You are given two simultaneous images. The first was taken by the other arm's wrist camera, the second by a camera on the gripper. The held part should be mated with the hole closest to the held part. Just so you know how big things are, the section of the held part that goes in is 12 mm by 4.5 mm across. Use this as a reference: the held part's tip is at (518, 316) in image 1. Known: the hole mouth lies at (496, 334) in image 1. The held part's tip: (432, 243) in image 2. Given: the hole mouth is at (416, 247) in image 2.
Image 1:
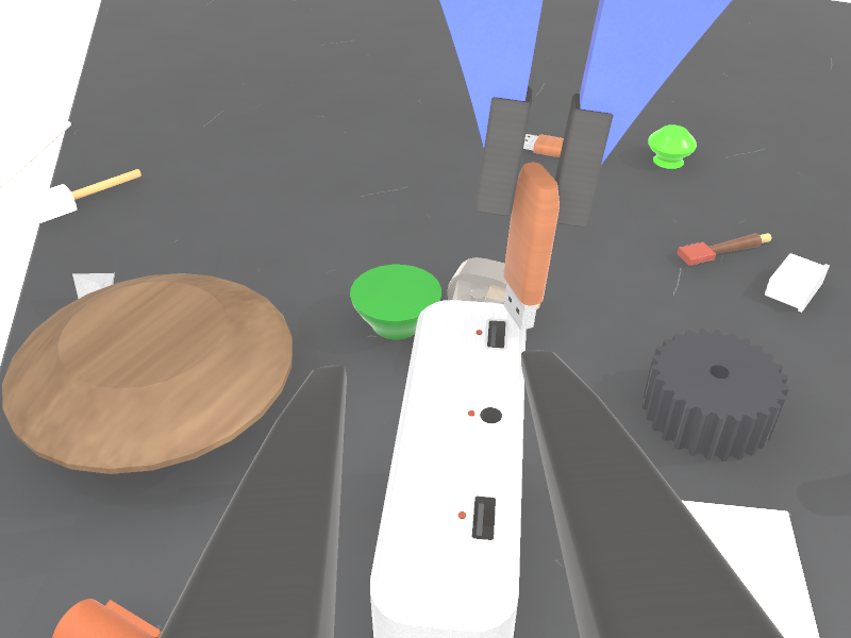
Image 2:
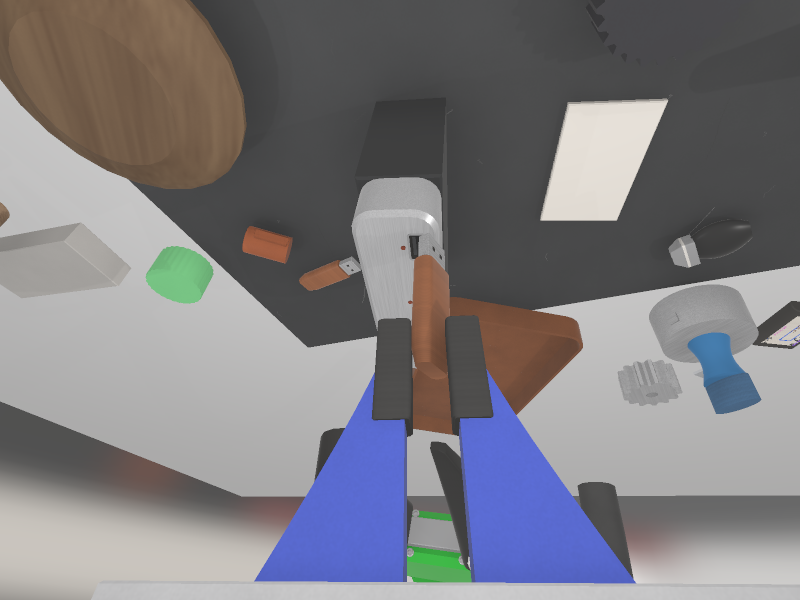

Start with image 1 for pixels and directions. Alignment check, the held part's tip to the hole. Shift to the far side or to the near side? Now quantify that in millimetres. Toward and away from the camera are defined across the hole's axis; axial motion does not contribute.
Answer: 5 mm to the near side
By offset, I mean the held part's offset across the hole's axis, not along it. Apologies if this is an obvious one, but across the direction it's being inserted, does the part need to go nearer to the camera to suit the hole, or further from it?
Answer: nearer
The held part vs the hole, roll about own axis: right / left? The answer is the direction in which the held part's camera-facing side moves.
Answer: right
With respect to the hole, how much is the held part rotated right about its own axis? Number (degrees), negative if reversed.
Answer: 28
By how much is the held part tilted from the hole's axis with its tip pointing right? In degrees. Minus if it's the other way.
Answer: -2
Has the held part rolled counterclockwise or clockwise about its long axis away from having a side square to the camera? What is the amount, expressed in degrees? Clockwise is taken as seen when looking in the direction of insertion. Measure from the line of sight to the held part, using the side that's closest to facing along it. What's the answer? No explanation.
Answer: 32° counterclockwise
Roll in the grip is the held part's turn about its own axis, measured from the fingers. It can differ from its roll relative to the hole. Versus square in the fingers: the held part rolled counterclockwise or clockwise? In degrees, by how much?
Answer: 30° counterclockwise
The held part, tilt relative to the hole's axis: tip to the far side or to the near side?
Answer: far side
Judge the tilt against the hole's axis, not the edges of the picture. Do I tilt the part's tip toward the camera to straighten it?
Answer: Yes.
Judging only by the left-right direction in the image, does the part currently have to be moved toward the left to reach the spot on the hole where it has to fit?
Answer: Yes
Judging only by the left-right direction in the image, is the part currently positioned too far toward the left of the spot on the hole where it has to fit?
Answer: No
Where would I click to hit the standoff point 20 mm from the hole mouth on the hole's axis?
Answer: (500, 282)
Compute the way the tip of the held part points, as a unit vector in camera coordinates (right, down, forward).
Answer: [-0.03, 0.72, 0.70]
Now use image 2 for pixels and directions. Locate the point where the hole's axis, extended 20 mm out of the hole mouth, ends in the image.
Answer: (412, 285)
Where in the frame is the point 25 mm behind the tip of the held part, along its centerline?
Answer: (431, 297)
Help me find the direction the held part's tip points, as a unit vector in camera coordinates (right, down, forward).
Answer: [0.05, -0.82, 0.57]
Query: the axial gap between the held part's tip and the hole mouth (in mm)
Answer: 3
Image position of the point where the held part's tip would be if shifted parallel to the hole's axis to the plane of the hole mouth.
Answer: (432, 237)
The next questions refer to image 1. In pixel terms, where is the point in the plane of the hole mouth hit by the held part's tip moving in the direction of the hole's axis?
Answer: (517, 325)
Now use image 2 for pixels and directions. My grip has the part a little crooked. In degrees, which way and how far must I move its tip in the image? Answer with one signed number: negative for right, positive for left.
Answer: -3°
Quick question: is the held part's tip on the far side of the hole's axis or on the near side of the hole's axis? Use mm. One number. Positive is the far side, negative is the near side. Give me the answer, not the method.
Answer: -6
